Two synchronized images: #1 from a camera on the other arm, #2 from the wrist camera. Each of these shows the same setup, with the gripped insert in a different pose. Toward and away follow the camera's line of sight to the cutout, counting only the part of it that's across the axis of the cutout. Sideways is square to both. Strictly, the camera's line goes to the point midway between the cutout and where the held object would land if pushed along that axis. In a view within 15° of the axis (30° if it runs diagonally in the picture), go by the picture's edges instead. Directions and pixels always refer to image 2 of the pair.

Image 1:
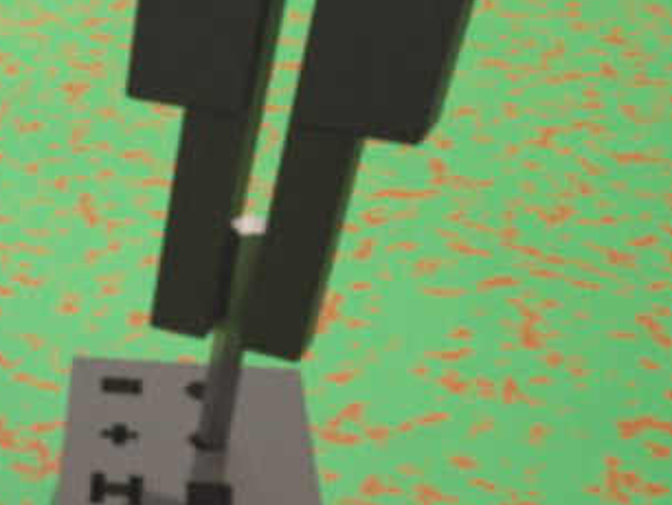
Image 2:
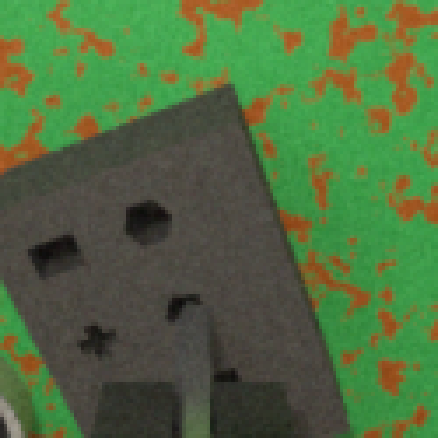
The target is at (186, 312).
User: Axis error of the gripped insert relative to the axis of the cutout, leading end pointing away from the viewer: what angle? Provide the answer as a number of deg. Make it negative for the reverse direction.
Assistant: -4
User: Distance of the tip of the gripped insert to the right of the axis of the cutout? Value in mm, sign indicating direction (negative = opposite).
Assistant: 1.7
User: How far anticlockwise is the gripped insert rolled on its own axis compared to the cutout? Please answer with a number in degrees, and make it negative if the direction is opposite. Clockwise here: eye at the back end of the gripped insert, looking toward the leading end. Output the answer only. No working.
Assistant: -12
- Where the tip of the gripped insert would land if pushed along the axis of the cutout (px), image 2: (194, 314)

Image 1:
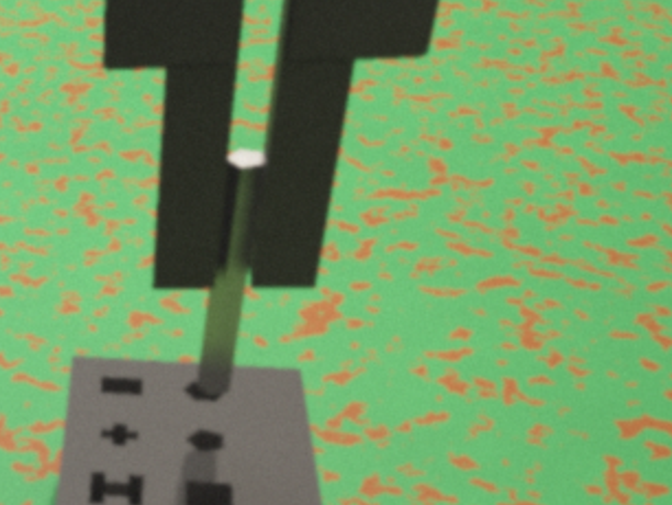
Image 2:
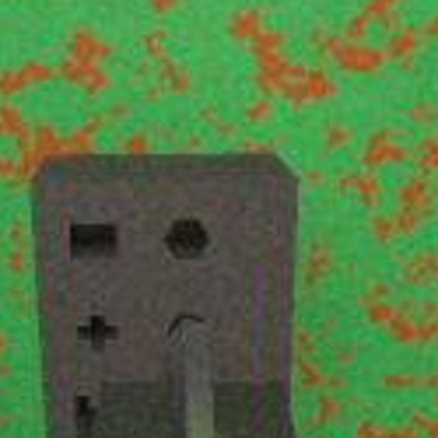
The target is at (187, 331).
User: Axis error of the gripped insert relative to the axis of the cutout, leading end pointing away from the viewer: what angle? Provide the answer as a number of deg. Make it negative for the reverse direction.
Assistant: -2
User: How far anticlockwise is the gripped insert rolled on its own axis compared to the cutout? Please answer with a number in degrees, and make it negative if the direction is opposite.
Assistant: 0
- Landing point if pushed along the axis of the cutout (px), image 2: (186, 314)

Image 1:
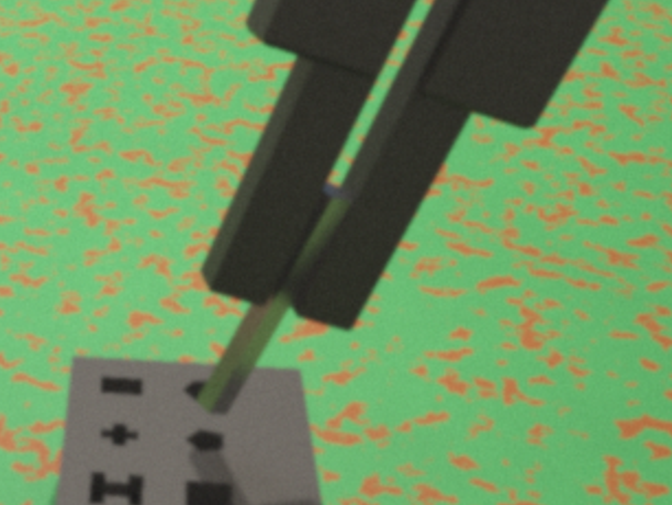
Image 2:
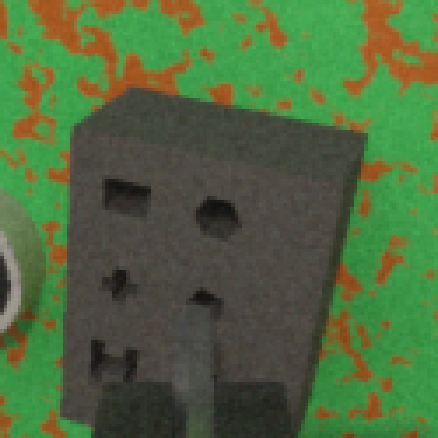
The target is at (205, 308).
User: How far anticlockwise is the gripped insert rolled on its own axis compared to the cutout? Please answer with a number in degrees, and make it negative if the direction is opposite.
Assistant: 5
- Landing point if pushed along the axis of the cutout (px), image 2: (206, 299)

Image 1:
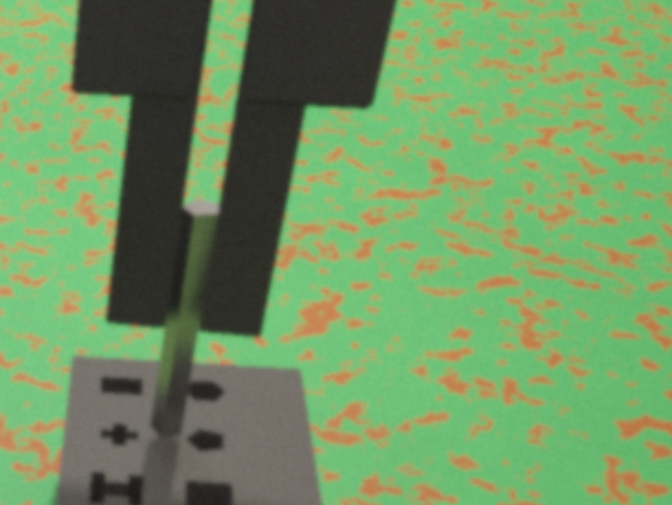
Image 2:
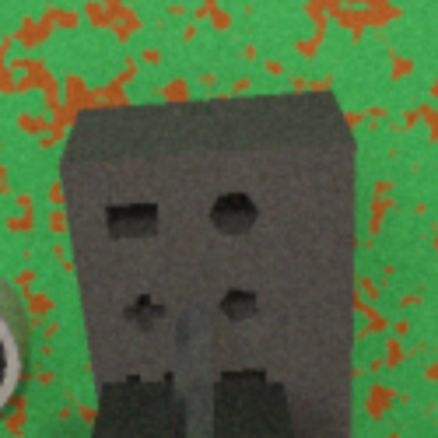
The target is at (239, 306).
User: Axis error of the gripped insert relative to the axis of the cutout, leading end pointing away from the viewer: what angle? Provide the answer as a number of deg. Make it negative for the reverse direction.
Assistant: 0
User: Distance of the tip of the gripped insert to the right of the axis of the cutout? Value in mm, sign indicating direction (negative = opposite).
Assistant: -9.1
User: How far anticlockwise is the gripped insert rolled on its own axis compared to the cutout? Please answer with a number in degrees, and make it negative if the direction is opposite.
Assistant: -5
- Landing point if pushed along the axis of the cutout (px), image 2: (195, 310)

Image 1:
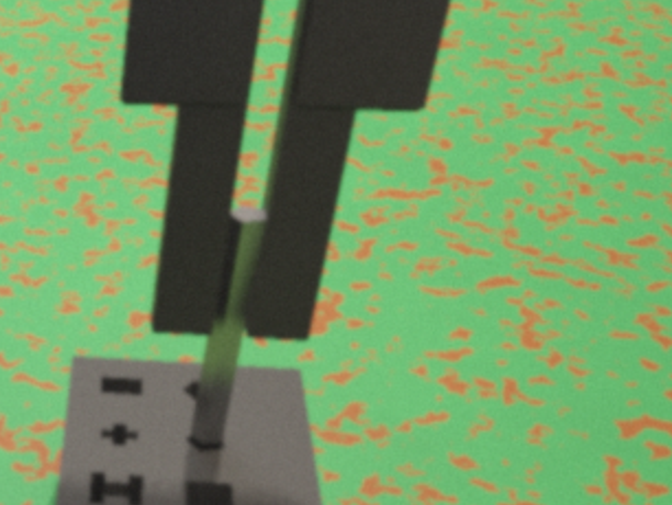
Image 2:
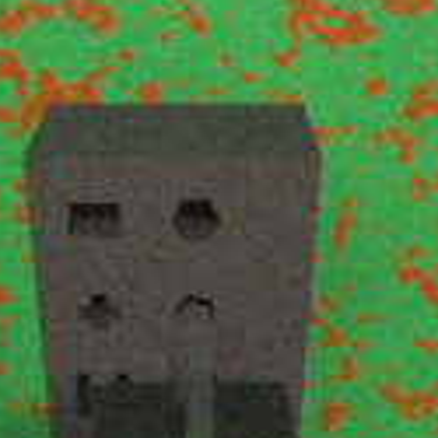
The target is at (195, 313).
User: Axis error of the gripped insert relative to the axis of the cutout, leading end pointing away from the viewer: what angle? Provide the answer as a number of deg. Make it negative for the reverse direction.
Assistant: 0
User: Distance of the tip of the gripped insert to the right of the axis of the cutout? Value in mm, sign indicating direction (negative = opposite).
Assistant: 0.0
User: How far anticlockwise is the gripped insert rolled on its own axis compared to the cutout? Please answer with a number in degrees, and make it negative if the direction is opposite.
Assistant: 0
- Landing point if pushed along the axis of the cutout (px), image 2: (195, 313)
